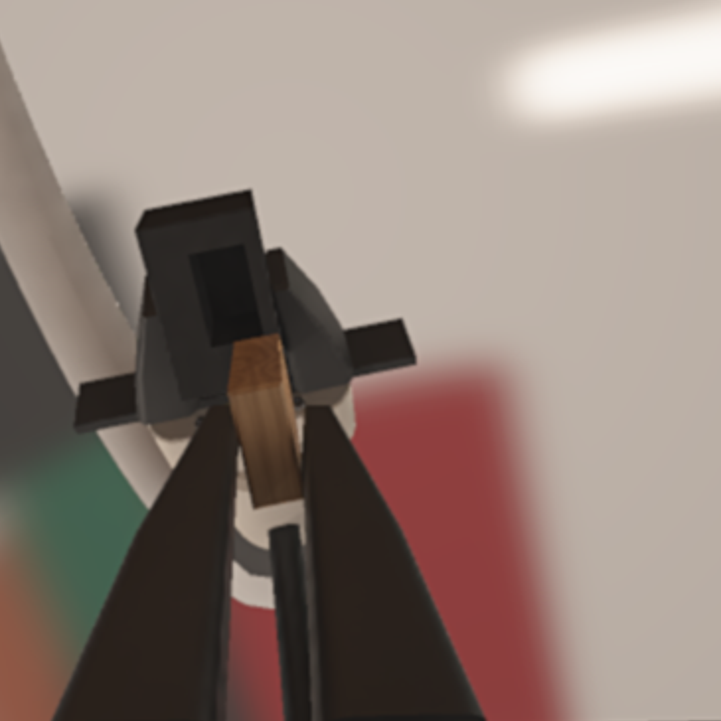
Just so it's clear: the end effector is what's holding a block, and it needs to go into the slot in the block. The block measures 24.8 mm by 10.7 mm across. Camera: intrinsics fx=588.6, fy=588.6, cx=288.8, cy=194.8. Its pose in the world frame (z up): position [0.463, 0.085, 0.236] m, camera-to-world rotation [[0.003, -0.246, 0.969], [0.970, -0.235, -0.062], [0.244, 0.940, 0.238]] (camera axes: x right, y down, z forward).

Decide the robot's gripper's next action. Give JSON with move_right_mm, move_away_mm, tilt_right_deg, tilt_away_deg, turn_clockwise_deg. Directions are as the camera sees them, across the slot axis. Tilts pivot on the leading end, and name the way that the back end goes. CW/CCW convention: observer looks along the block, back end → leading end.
{"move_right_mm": -9.9, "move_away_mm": -9.2, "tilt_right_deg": 2, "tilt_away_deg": 11, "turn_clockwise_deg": 0}

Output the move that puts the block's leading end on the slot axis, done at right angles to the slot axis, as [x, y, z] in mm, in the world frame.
[-1.2, -7.3, -11.4]

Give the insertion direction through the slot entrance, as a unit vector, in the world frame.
[1.00, -0.07, -0.06]

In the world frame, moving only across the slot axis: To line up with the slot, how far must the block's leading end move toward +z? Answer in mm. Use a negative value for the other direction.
-11

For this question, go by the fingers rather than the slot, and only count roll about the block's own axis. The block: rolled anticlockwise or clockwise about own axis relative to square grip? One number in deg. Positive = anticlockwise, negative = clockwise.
11

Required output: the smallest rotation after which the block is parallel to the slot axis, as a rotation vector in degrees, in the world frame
[1, 11, 1]
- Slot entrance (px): (227, 297)
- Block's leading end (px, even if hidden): (266, 385)
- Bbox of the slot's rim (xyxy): [187, 243, 264, 348]
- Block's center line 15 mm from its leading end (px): (267, 414)
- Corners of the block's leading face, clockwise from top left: (238, 343), (275, 336), (294, 426), (257, 434)
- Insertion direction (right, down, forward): [-0.08, -0.28, 0.96]
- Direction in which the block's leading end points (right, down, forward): [-0.04, -0.10, 0.99]
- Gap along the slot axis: 30 mm
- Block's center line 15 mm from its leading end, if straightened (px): (269, 426)
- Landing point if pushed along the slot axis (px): (262, 324)
